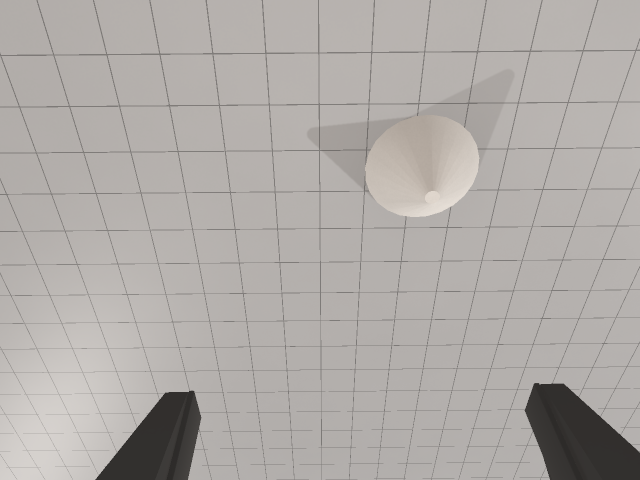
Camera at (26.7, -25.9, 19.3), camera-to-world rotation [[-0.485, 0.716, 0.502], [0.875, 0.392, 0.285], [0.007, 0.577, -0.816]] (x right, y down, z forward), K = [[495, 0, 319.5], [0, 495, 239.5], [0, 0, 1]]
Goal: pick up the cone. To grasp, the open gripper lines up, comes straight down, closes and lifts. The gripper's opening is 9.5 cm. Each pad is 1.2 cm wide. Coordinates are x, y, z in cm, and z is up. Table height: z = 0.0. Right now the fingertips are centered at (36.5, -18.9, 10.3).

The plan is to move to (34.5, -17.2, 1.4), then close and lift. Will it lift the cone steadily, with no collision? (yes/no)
no
